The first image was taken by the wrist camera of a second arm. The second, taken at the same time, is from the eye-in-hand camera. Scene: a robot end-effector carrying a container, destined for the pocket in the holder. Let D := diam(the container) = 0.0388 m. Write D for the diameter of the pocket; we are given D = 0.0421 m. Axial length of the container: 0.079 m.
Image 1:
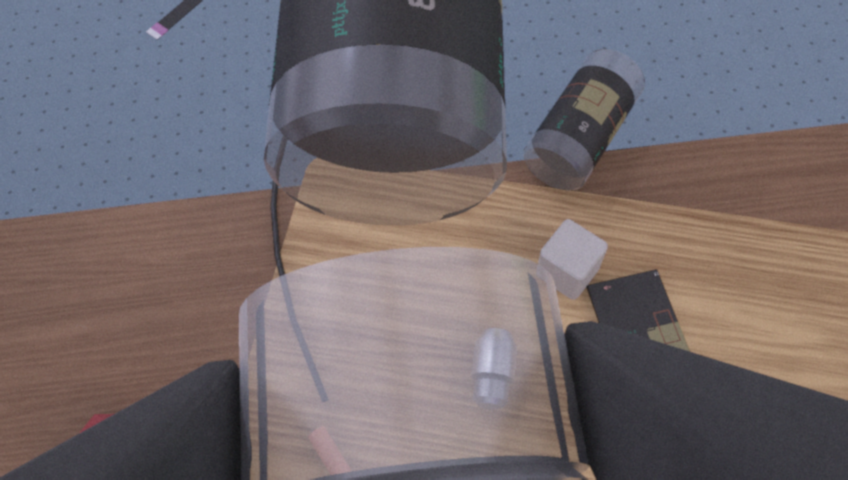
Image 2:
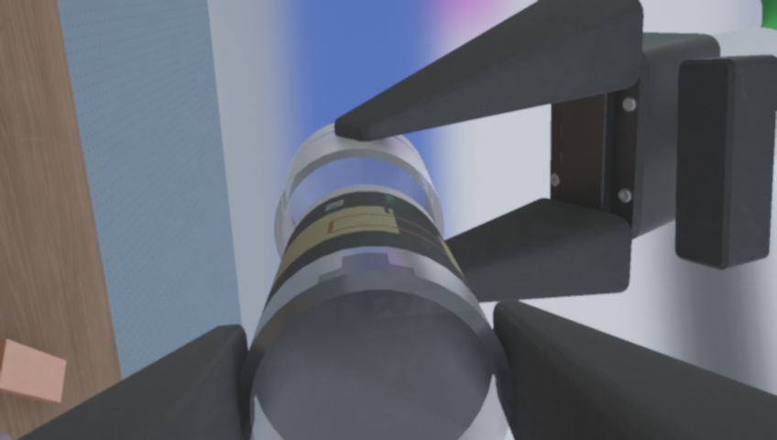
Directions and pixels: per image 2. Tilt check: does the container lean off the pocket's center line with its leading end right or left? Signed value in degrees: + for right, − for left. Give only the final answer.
0
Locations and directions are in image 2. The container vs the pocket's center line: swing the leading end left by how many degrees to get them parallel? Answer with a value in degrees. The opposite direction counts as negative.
0
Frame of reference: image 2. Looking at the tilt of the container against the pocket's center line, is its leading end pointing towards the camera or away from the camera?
Away
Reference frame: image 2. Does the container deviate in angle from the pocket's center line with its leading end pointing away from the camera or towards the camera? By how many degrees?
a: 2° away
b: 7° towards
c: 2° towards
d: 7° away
d
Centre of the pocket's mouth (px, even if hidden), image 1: (399, 309)
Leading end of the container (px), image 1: (385, 181)
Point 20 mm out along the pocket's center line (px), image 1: (387, 190)
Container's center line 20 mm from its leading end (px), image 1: (389, 76)
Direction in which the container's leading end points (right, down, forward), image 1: [-0.01, 0.92, -0.39]
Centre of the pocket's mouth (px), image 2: (359, 231)
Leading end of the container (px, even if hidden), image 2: (365, 260)
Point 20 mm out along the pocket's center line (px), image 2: (361, 258)
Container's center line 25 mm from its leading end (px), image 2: (367, 291)
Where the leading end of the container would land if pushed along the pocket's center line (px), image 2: (363, 231)
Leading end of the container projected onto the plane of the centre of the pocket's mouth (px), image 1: (398, 307)
